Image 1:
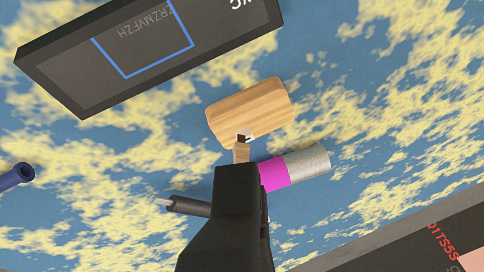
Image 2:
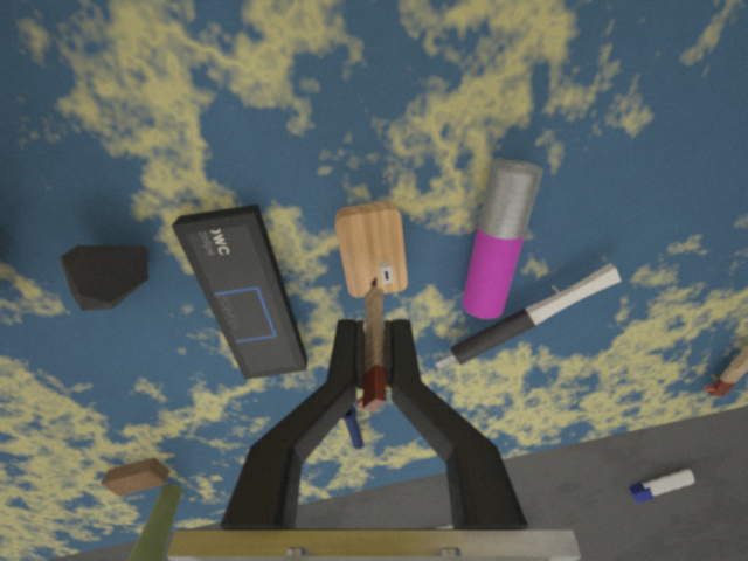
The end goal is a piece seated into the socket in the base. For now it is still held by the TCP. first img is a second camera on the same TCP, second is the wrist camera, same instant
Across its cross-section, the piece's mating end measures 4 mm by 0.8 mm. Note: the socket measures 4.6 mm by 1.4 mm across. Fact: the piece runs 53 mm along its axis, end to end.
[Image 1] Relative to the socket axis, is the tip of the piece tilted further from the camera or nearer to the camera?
further
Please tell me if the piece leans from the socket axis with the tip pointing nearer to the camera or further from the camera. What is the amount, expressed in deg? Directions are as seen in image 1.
further, 4°
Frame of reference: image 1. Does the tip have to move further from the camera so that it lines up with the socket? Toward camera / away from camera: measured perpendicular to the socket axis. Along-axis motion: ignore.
yes
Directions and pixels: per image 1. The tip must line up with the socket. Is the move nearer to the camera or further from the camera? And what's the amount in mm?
further, 5.3 mm
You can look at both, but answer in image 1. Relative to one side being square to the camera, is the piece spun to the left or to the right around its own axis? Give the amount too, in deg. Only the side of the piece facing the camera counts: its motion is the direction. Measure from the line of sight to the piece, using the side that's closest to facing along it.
Hard to tell from this view: somewhere between 7° left and 38° right. I'd look again from closer, or from another side.
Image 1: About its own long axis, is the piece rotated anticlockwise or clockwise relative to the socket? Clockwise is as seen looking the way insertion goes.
clockwise
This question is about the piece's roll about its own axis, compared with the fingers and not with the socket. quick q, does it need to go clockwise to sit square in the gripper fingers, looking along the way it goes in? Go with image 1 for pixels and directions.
no
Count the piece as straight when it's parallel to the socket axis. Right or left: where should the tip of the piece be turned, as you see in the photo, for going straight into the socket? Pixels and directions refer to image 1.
left
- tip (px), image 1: (241, 135)
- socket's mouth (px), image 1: (246, 139)
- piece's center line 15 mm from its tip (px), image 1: (241, 160)
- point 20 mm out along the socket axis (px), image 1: (258, 173)
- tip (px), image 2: (374, 279)
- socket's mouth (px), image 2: (386, 275)
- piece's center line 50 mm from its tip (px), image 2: (374, 395)
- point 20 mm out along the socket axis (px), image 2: (392, 304)
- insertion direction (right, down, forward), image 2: [-0.07, -0.55, 0.83]
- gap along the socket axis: 0.6 mm
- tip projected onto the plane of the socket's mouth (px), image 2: (373, 279)
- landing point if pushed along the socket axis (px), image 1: (241, 134)
